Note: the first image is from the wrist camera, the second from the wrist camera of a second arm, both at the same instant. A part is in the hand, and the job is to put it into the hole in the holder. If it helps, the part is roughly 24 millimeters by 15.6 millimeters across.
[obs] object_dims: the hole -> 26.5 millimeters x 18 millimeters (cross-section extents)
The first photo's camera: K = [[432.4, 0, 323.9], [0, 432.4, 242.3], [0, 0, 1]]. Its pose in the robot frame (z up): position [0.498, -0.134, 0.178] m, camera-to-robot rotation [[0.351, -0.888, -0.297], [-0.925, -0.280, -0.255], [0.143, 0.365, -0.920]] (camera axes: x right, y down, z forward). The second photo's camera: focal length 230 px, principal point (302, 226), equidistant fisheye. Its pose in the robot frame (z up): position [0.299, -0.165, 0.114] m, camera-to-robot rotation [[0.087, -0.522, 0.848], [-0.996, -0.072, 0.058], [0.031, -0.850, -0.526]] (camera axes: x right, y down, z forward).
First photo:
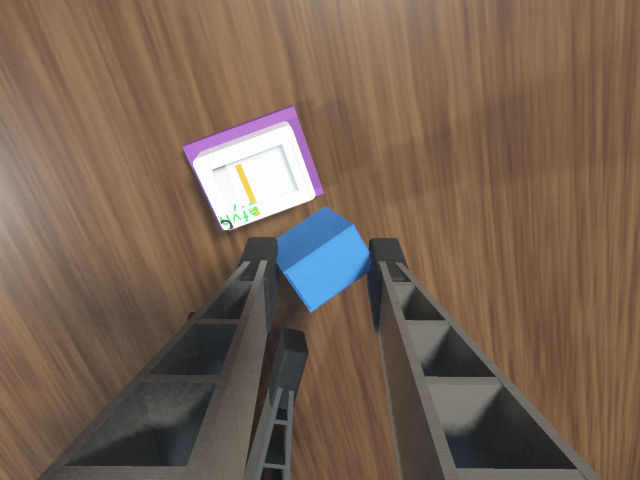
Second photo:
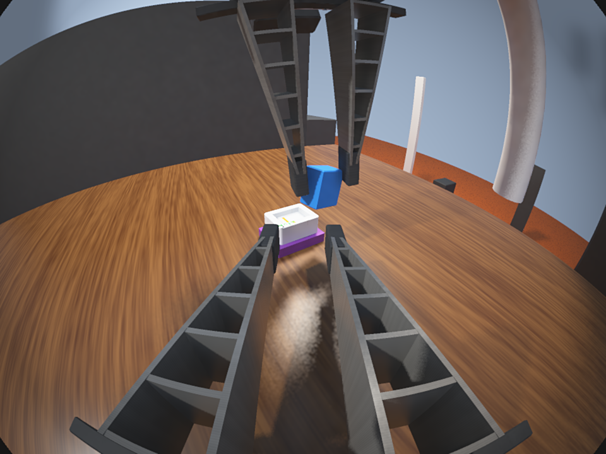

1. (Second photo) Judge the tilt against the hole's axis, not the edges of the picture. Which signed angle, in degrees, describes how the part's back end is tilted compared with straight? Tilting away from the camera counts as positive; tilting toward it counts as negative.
+7°
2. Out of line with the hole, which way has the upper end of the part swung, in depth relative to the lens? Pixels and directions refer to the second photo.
Away from the lens
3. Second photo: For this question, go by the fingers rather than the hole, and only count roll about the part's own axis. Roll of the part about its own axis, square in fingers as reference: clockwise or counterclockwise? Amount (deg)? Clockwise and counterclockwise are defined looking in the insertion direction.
31° counterclockwise
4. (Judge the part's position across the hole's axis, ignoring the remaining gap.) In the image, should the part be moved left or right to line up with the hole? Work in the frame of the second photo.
Left
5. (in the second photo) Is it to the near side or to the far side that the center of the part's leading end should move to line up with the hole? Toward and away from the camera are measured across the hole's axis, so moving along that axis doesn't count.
far side
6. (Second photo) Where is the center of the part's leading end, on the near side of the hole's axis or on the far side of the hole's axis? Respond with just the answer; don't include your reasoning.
near side
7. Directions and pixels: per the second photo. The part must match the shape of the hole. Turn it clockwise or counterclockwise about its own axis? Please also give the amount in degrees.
11° clockwise
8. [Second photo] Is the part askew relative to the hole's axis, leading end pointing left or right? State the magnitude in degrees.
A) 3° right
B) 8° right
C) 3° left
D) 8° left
D
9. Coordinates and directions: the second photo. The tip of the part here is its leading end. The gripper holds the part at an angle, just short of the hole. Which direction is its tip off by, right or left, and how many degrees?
Left, 8 degrees
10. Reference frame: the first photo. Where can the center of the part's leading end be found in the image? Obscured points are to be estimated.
(306, 243)
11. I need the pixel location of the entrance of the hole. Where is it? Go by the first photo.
(256, 180)
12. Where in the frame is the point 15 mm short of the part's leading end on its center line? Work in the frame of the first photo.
(319, 256)
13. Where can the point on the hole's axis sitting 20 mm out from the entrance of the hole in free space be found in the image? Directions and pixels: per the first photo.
(256, 195)
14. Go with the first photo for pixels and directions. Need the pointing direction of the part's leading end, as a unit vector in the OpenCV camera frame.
[-0.30, -0.28, 0.91]
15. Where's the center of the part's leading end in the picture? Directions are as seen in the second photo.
(318, 204)
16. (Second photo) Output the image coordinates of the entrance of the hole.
(291, 214)
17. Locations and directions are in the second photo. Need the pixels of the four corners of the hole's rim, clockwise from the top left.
(271, 214), (298, 206), (310, 215), (282, 223)
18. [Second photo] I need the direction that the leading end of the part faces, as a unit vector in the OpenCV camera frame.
[-0.17, 0.90, 0.41]
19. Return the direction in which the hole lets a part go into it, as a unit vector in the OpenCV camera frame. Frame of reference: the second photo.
[-0.03, 0.85, 0.53]
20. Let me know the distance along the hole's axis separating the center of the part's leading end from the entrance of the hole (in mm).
16.8
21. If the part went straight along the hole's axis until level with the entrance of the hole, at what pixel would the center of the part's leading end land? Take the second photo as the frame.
(317, 223)
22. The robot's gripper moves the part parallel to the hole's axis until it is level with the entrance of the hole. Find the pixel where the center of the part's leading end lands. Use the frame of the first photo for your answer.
(302, 227)
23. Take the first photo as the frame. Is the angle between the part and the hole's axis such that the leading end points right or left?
left
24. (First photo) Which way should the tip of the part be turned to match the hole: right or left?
Right
